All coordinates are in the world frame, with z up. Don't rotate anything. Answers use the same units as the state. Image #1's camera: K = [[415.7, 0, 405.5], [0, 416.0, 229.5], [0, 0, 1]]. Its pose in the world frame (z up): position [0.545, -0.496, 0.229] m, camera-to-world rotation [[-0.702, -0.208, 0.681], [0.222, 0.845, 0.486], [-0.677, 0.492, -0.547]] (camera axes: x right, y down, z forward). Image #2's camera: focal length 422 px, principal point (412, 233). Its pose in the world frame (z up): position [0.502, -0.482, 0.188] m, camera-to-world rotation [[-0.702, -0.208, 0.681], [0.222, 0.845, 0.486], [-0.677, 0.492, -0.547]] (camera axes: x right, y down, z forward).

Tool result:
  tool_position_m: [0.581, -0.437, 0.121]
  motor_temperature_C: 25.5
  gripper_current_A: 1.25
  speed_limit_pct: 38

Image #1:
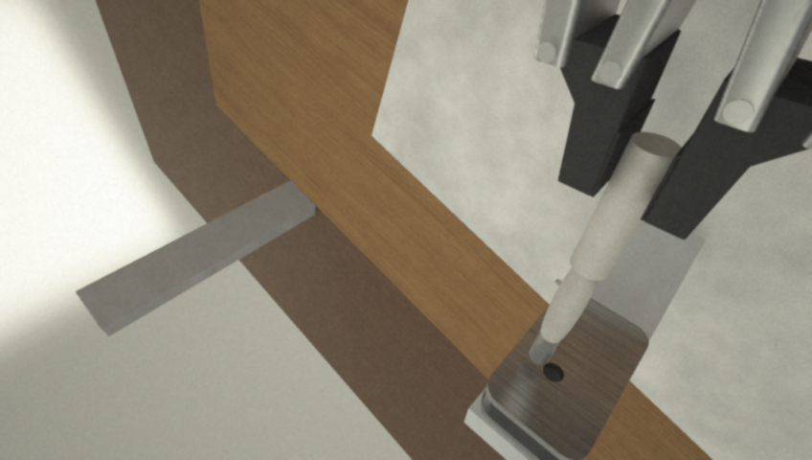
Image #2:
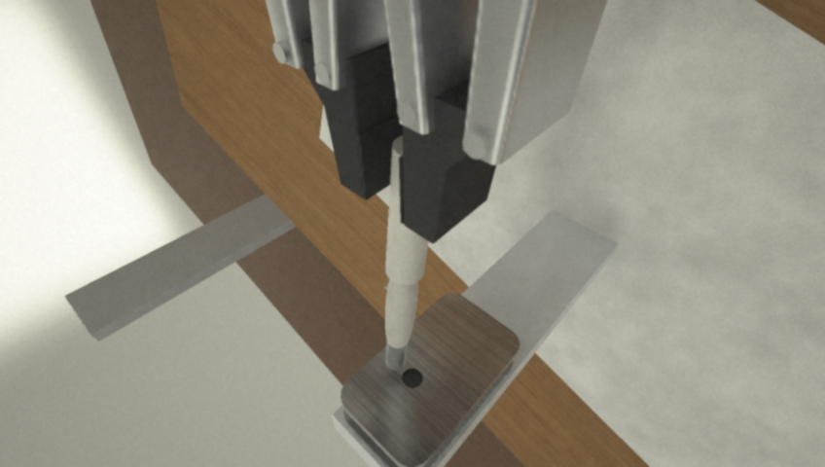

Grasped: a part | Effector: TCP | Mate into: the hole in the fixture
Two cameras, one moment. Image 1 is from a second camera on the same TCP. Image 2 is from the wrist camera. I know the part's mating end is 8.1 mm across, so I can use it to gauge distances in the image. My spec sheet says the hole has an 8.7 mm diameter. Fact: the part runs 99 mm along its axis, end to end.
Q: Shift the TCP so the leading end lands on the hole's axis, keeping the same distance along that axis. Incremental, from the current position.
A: [-0.007, 0.003, -0.002]
